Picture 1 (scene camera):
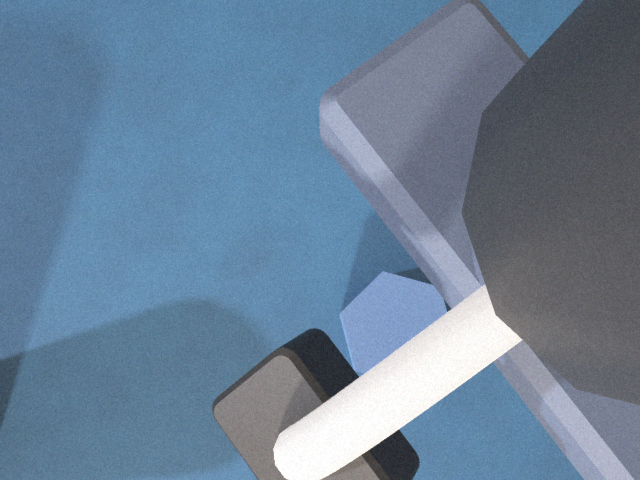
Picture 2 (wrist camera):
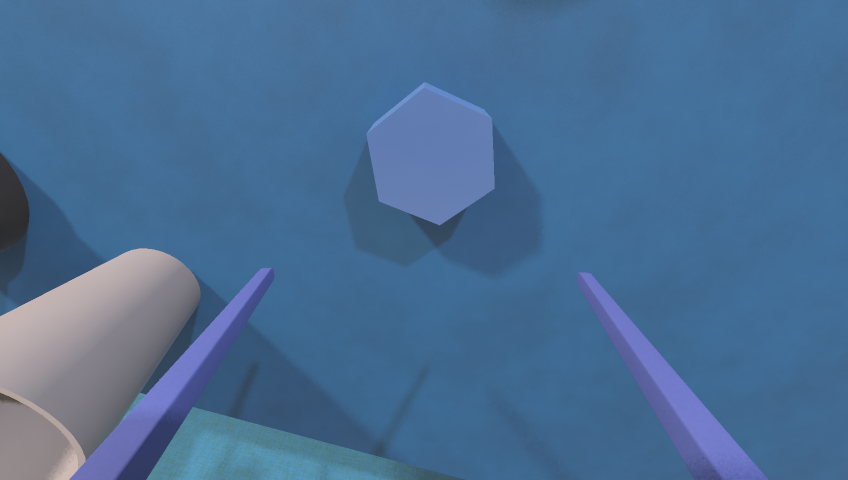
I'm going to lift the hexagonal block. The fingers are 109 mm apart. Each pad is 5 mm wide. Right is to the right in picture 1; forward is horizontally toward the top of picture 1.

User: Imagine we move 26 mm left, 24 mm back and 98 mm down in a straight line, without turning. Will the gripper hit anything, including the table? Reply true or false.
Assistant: true
